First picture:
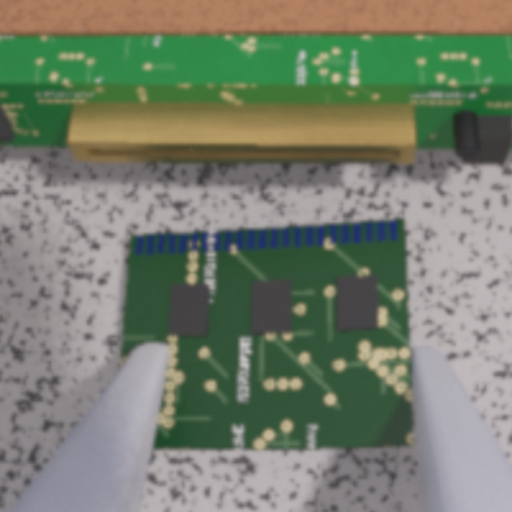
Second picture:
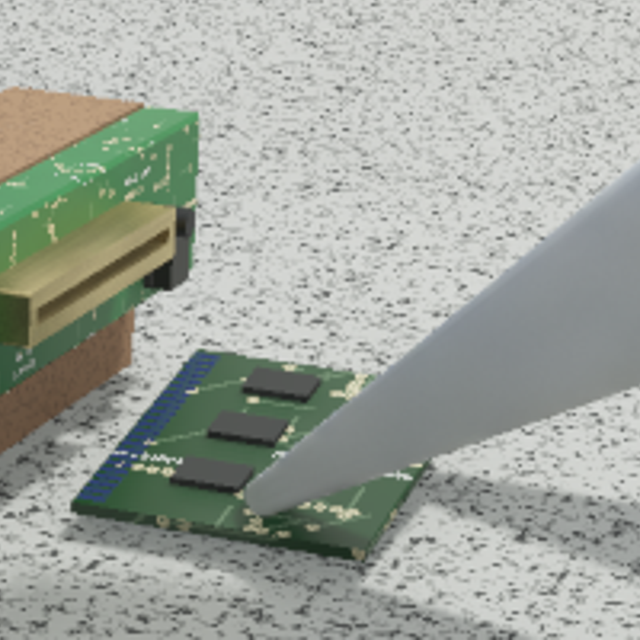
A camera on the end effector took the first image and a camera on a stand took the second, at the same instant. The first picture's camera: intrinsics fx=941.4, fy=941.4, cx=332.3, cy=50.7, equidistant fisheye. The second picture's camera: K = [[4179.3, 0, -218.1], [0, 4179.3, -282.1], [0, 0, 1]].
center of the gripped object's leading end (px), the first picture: [264, 228]
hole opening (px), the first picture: [240, 154]
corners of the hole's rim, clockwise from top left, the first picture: [84, 148], [400, 150], [399, 157], [87, 155]
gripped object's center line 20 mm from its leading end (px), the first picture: [261, 342]
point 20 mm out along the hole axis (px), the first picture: [234, 278]
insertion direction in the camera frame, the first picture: [0.00, -0.84, 0.54]
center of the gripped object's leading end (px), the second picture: [135, 427]
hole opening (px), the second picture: [105, 274]
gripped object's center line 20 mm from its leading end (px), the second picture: [284, 451]
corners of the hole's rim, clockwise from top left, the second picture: [37, 308], [169, 226], [168, 243], [36, 326]
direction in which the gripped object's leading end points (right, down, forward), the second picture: [-0.91, -0.08, 0.41]
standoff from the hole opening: 4.1 mm
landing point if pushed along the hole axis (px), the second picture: [105, 422]
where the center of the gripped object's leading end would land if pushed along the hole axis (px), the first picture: [265, 206]
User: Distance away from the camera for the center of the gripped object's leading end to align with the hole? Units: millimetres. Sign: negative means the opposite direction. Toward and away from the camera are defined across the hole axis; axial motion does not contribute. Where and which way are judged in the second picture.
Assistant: -8.0
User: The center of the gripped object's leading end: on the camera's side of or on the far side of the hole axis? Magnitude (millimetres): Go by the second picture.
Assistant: 8.0 mm to the far side
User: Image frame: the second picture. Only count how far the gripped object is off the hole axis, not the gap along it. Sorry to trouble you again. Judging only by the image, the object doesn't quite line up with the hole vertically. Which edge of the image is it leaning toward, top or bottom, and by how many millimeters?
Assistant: Bottom, 18.6 mm
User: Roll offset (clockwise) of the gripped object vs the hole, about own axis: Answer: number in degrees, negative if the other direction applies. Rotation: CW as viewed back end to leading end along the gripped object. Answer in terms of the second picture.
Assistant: -10
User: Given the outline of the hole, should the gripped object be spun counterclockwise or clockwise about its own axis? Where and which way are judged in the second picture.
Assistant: clockwise
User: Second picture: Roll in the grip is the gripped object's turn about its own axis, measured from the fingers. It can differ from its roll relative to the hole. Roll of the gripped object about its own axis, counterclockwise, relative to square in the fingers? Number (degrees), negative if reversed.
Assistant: 10
